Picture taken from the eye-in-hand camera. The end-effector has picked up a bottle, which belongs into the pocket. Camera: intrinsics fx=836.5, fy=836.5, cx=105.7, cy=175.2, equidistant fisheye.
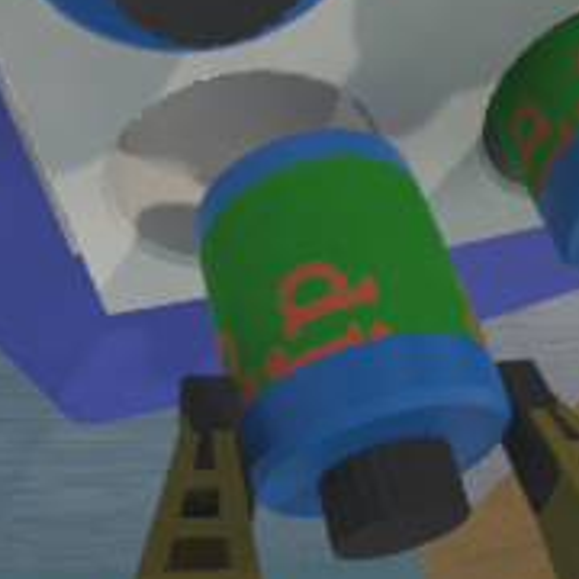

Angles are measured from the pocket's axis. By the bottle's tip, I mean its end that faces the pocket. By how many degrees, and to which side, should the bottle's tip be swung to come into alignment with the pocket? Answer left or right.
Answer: 2.8 degrees, right
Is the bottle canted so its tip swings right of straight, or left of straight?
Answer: Left
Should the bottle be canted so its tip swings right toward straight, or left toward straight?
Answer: Right
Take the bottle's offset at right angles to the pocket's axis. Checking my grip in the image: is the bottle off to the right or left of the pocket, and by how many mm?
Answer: Right, 10.7 mm
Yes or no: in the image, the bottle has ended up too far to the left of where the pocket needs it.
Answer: No
